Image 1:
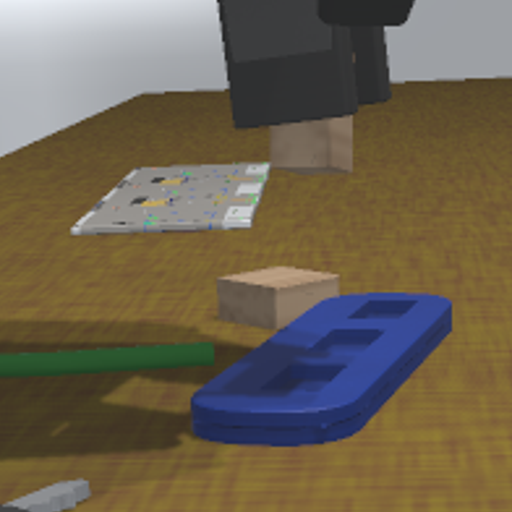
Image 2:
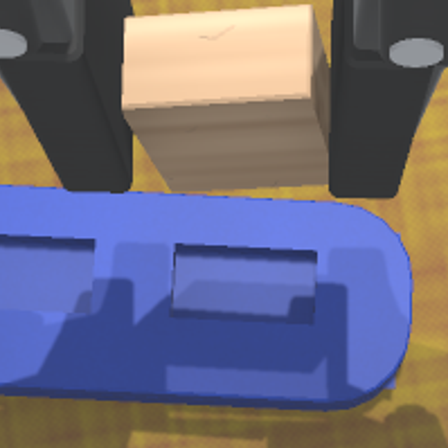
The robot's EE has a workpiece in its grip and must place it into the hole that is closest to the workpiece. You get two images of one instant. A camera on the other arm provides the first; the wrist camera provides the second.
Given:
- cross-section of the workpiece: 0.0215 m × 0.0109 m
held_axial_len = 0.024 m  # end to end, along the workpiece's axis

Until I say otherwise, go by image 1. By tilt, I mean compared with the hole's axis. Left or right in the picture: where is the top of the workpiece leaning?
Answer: Right
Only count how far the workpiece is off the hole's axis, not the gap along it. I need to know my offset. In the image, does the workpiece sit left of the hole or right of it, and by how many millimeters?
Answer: Right of it, 3.0 mm
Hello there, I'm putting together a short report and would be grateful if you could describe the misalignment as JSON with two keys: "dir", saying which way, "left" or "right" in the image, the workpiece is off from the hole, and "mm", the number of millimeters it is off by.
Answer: {"dir": "right", "mm": 3.0}
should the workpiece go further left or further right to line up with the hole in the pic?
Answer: further left
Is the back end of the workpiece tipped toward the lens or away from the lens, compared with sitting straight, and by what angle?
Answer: Away from the lens, 9.8°
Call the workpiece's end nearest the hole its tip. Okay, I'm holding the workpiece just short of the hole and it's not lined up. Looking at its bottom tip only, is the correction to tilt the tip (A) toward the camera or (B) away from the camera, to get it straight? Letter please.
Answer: B
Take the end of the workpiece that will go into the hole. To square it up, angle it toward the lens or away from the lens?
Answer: Away from the lens
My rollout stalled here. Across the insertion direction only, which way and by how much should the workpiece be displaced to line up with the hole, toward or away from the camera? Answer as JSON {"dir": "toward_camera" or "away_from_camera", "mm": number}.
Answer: {"dir": "away_from_camera", "mm": 3.2}
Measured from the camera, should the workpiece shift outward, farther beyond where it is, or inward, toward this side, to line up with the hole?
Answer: Outward
